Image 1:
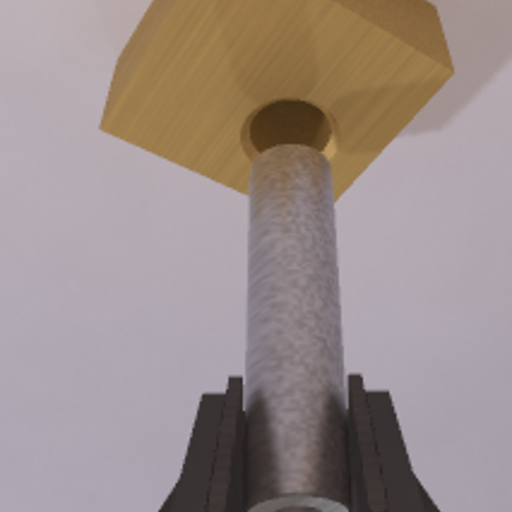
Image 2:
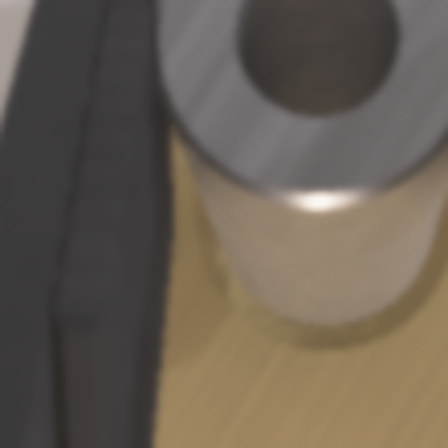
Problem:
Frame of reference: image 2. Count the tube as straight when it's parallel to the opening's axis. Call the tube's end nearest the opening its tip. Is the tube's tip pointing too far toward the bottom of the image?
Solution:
Yes

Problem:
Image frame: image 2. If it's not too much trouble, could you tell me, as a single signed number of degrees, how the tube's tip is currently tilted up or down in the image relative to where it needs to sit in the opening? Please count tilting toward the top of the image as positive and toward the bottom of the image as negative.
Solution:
-5°
